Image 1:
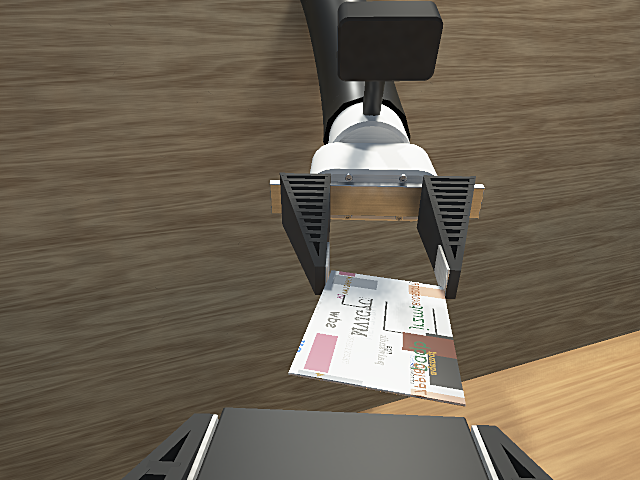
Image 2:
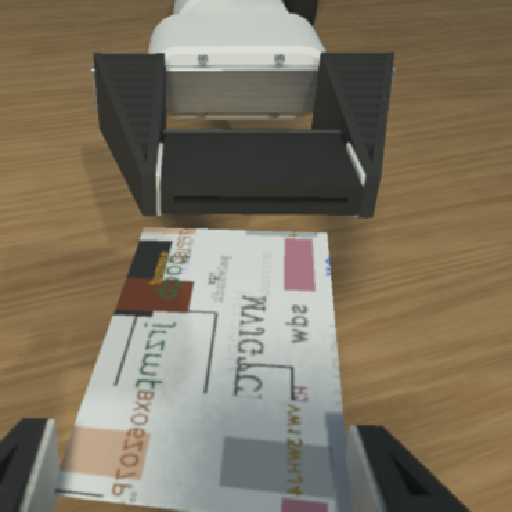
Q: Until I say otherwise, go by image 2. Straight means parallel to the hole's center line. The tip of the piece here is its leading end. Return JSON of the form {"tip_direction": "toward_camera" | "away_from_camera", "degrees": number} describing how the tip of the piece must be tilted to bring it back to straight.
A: {"tip_direction": "toward_camera", "degrees": 2}
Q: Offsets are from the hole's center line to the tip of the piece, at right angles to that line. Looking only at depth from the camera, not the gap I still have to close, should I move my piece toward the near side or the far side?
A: Toward the far side.
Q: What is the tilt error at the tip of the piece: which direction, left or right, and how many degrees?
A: Right, 8°
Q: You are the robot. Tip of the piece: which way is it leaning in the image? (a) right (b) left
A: a
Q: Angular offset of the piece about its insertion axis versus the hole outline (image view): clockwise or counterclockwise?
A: counterclockwise
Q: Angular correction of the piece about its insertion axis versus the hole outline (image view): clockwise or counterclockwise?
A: clockwise
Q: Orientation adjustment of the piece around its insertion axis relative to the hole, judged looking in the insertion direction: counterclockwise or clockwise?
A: clockwise
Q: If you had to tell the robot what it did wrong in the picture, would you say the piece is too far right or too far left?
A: I'd say it's too far left.
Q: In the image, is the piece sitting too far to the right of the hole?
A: No
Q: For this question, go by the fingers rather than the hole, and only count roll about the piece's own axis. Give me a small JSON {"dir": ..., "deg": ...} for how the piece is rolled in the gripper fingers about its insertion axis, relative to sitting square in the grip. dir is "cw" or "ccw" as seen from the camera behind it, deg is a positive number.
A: {"dir": "ccw", "deg": 4}
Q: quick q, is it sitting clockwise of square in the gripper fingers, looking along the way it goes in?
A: no
